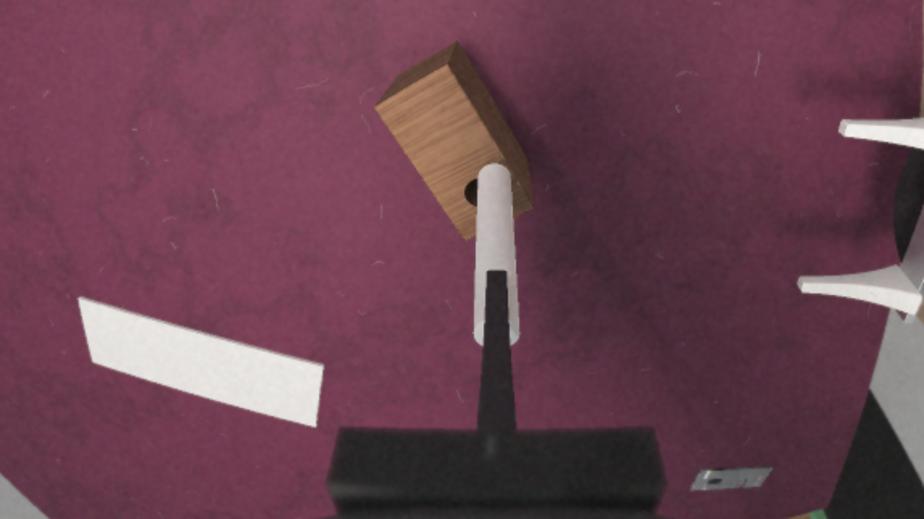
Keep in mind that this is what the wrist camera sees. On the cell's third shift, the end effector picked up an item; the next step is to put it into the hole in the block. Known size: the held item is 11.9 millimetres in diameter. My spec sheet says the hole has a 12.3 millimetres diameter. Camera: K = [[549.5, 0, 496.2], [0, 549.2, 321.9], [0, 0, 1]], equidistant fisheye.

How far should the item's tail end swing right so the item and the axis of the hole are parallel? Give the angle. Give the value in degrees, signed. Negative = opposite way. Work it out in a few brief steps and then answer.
Leading end at [494, 177]
50 mm back along its center line: [495, 264]
If it were straight, that would be at [493, 246]
The difference has a component of 2.8 px right
At about 3.43 px/mm, that's 2.8 / 3.43 = 0.8 mm
Its tail end leans asin(0.8 / 50) = 1° that way, so its leading end points left
=> -1
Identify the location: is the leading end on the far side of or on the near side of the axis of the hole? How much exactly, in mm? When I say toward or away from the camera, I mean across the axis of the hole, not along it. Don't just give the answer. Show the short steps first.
Leading end at [494, 177], hole at [480, 192]
Gap along the axis ≈ 7.0 mm
Pushed straight in, it lands at [494, 170]
Its miss has a component of 22.9 px to the near side
Scale that way ≈ 2.38 px/mm
Offset = 22.9 / 2.38 = 9.6 mm
=> Near side, 9.6 mm
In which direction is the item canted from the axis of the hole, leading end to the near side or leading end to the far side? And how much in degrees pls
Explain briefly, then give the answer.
If it were straight, the item would be seen about 23° from end-on
It's seen about 31° from end-on
Its tail end leans 31 - 23 = 8° to the far side, so its leading end points to the near side
=> Near side, 8°
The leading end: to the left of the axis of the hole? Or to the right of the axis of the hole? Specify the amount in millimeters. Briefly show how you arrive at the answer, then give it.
Leading end at [494, 177], hole at [480, 192]
Gap along the axis ≈ 7.0 mm
Pushed straight in, it lands at [494, 170]
Its miss has a component of 13.4 px right
Scale that way ≈ 2.63 px/mm
Offset = 13.4 / 2.63 = 5.1 mm
=> Right, 5.1 mm
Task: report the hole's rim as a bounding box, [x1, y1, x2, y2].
[464, 178, 496, 206]
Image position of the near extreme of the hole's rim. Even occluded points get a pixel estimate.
[480, 178]
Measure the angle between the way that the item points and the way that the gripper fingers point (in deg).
7°
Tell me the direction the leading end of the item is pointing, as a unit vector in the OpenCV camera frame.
[-0.01, -0.72, 0.70]
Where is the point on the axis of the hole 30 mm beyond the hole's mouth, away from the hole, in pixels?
[477, 230]
